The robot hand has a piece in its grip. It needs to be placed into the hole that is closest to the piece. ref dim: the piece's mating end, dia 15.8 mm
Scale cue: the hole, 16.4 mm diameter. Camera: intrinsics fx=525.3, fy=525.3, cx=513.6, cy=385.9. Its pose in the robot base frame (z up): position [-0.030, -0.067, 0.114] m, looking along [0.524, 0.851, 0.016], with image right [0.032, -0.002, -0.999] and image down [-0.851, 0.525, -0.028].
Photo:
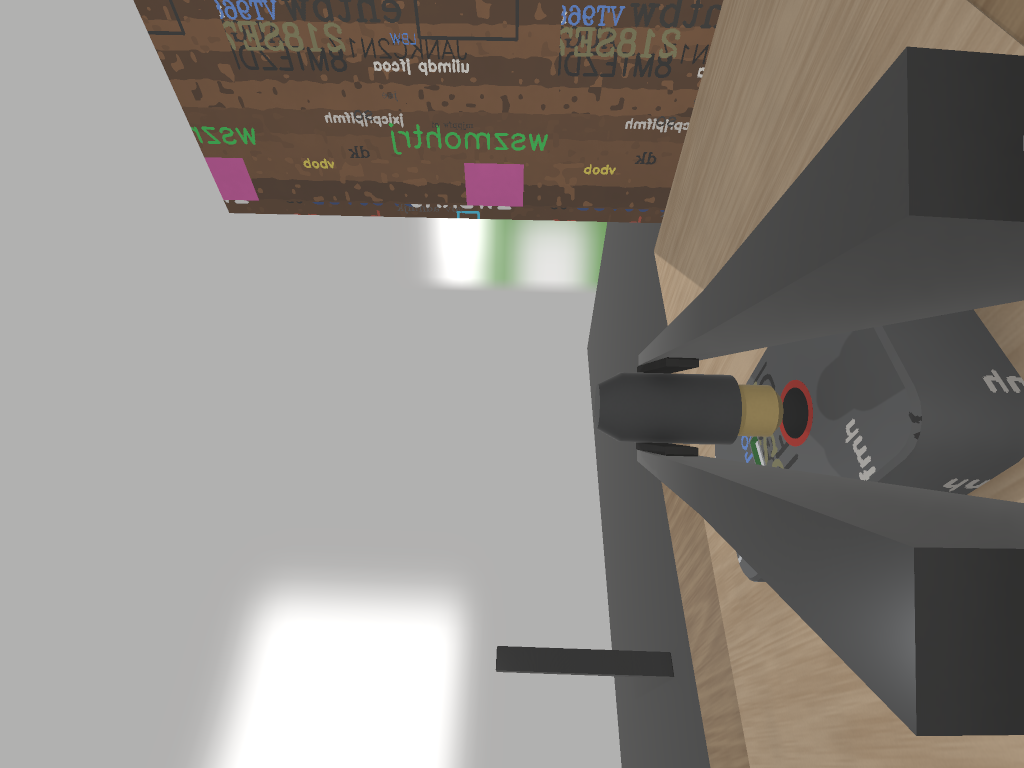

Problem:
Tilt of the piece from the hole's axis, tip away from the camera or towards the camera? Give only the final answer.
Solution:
towards
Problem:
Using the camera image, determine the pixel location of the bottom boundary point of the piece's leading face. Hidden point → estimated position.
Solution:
(774,429)
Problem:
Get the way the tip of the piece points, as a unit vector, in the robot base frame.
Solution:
[-0.01, -0.03, -1.00]
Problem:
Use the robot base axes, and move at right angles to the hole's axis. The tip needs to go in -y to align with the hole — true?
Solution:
no
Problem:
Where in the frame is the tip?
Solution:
(774,411)
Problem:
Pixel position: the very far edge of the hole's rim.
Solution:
(781,412)
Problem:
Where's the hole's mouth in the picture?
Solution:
(794,413)
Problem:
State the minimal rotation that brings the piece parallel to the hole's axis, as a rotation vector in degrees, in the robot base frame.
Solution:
[1, -1, 0]
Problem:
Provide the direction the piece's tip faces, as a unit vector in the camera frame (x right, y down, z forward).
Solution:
[1.00, 0.03, -0.04]
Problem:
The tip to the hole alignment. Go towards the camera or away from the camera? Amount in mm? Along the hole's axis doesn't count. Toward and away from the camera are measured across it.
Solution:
away, 7 mm
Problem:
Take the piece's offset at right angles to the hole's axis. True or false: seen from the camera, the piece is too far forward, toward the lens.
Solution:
True
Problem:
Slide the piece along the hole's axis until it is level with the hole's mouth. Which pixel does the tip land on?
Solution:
(806,412)
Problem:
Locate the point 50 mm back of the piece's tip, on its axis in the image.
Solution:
(610,406)
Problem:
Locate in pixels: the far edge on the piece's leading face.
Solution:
(767,411)
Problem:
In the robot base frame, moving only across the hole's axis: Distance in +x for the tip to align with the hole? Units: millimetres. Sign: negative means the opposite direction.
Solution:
3
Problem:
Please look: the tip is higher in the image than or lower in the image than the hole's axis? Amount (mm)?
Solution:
0 mm
